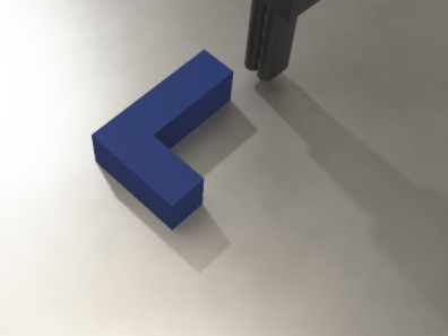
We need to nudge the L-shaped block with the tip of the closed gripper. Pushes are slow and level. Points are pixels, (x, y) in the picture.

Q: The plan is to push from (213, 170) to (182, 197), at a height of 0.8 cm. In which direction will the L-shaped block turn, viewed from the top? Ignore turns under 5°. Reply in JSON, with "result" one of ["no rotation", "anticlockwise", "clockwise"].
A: {"result": "clockwise"}
